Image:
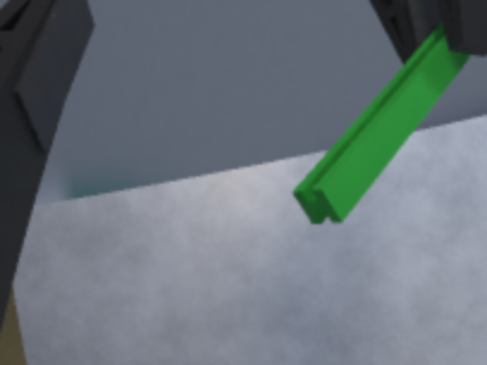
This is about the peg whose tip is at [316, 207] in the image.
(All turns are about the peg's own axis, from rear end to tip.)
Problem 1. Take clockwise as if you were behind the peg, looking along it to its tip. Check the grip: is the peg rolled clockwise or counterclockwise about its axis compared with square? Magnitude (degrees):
Counterclockwise, 17°
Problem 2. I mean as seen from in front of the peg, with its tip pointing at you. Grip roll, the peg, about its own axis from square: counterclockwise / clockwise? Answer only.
Clockwise
